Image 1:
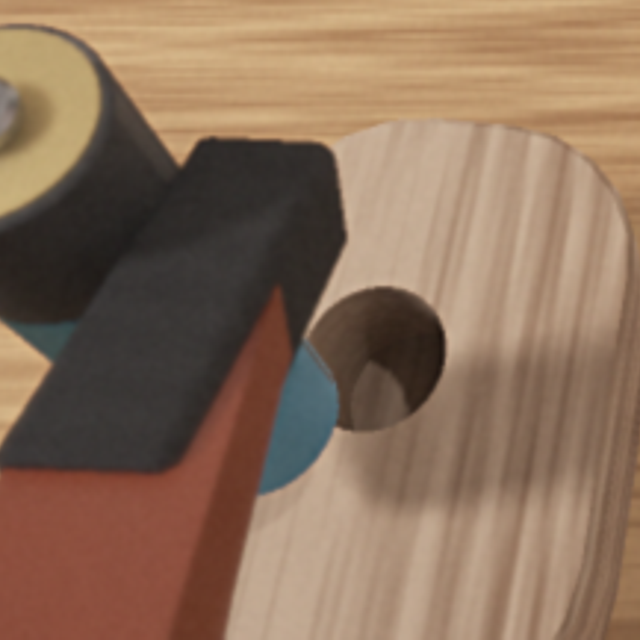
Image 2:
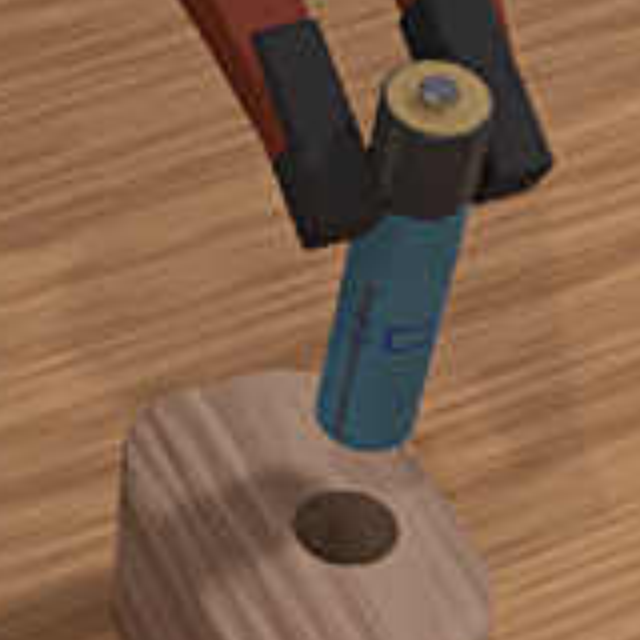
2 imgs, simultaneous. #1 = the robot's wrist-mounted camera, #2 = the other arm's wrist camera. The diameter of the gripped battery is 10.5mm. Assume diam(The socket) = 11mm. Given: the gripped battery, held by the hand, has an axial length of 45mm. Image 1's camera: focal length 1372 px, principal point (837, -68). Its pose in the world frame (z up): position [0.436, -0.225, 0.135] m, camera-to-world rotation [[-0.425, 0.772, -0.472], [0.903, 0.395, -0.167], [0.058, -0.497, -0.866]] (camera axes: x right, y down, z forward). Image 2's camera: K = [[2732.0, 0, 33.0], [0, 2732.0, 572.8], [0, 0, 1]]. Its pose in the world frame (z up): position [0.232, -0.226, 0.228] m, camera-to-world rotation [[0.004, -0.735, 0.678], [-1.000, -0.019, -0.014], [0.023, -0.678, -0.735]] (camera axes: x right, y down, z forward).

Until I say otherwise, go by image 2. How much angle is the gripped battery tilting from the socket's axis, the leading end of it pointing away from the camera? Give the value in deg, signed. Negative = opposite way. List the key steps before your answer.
Leading end at (364, 416)
30 mm back along its center line: (412, 208)
If it were straight, that would be at (400, 187)
The difference has a component of 17.2 px closer to the camera
At about 6.73 px/mm, that's 17.2 / 6.73 = 2.6 mm
Its rear end leans asin(2.6 / 30) = 5° that way, so its leading end points farther from the camera
Answer: 5
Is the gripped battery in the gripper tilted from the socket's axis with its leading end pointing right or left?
Left
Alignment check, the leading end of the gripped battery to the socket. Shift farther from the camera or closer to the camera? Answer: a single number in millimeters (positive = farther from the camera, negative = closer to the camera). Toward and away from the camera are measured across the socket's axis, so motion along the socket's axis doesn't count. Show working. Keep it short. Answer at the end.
Image 2: leading end at (364, 416), socket at (346, 527)
Image 1: leading end at (260, 419), socket at (373, 357)
Let g be the gap along the axis, d the offset away from image 2's camera, and s the offset to the right in image 2
s ≈ 0.1 mm
In image 2 it looks 11.6 mm out along the axis: 0.7 g + 0.72 d = 11.6
In image 1 it looks 7.8 mm across the axis (down is positive): 1.0 d + 0.07 s = 7.8
Solving: g = 8.6 mm, d = 7.8 mm
Answer: -7.8
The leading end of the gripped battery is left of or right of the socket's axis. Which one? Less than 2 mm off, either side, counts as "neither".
neither
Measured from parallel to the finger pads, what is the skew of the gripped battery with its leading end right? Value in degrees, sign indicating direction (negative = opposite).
1
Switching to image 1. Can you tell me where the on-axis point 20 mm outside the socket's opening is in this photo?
(300, 286)
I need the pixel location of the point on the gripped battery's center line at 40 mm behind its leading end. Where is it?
(20, 164)
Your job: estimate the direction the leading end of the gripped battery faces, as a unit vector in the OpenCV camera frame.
[-0.07, 0.58, 0.81]
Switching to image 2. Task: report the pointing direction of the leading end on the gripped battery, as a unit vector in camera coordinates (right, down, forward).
[-0.05, 0.61, 0.79]
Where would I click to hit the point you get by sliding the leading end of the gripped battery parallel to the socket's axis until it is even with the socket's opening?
(355, 475)
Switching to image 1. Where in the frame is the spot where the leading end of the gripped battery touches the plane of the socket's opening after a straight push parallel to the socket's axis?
(296, 441)
